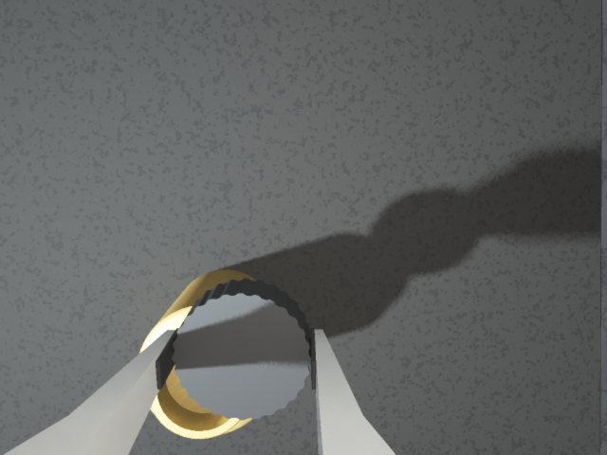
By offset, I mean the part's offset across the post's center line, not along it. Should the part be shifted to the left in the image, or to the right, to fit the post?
It should be shifted to the left.
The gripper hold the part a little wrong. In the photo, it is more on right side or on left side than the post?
Right side
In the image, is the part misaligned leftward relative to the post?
No
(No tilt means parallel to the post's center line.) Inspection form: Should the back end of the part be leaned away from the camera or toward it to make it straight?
The back end should be leaned 8° toward the camera.
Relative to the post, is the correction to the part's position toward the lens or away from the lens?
Away from the lens
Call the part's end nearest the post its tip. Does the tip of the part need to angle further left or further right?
Further left
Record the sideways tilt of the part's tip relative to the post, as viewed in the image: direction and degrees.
Right, 2°
